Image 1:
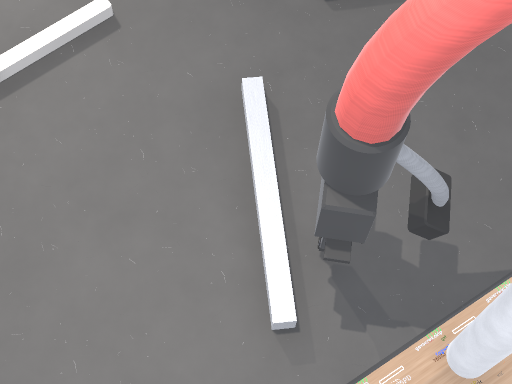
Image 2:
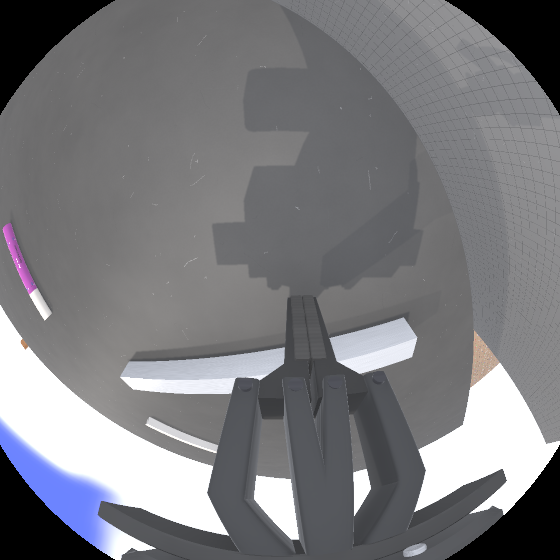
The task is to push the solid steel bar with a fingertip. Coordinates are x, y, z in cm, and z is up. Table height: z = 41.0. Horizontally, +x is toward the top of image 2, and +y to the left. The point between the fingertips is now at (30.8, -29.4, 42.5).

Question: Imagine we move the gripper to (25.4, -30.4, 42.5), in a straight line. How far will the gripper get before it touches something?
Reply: About 3.1 cm
